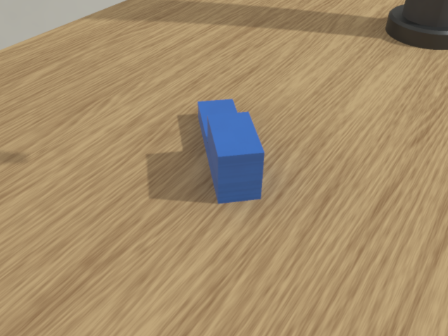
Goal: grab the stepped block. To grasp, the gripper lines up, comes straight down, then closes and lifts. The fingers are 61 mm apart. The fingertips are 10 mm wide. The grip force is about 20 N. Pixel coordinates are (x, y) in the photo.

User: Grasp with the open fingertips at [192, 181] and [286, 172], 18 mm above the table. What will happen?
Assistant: It's held firmly, and lifts cleanly.
